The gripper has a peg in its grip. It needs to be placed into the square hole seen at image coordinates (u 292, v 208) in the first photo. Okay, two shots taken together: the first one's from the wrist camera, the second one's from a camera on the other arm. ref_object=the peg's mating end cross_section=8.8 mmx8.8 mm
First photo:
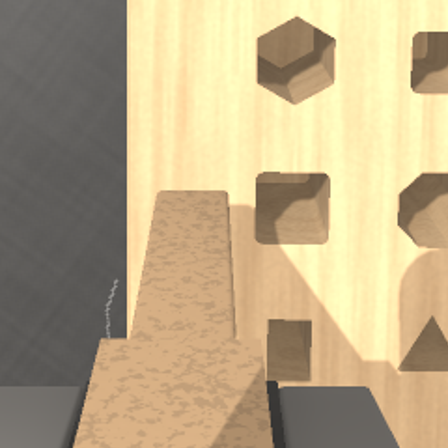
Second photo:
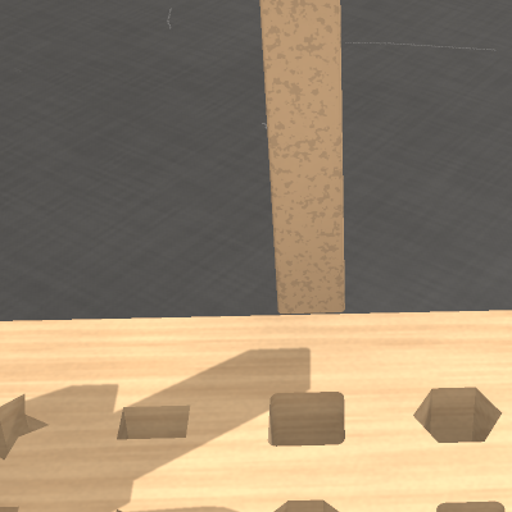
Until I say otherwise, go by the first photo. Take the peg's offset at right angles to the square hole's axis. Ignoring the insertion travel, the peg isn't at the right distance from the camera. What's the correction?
Move it farther from the camera.
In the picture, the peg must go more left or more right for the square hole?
More right
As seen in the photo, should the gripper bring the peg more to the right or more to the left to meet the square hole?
It should bring it more to the right.
